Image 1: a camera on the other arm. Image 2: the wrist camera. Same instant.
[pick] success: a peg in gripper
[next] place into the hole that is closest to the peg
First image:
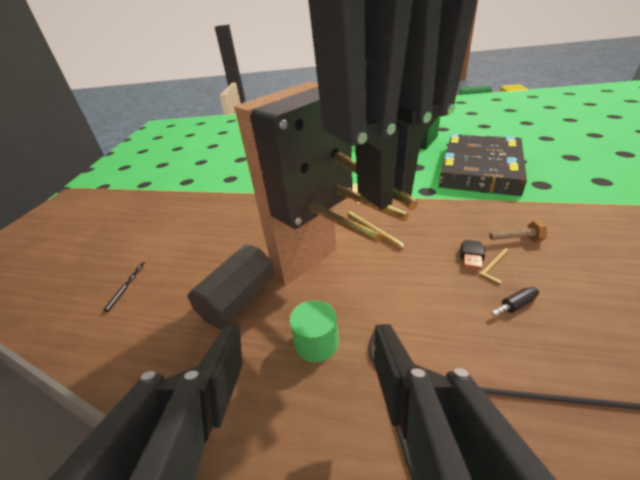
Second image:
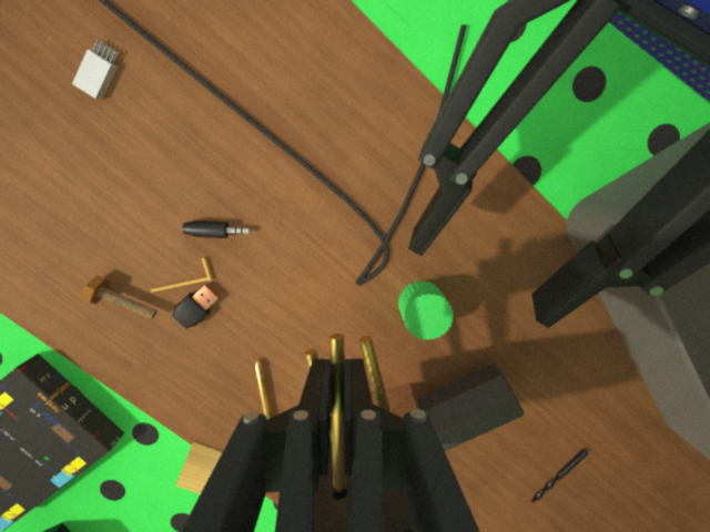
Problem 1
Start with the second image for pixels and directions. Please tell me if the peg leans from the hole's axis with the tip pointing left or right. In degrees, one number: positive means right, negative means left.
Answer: -13.8
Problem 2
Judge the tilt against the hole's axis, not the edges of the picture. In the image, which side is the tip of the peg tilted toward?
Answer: Left
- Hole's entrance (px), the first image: (334, 153)
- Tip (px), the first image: (335, 154)
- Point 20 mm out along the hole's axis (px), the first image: (358, 160)
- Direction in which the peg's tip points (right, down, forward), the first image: [-0.50, -0.52, 0.69]
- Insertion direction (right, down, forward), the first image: [-0.69, -0.39, 0.61]
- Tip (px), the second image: (339, 490)
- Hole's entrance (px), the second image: (339, 493)
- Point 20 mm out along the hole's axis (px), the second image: (327, 455)
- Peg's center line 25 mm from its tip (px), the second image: (338, 439)
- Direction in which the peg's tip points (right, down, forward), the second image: [0.01, 0.98, 0.22]
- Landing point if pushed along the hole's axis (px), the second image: (339, 490)
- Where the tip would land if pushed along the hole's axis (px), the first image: (334, 154)
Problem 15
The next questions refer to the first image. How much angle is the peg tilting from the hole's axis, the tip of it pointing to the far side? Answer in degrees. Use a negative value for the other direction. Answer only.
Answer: 10.7
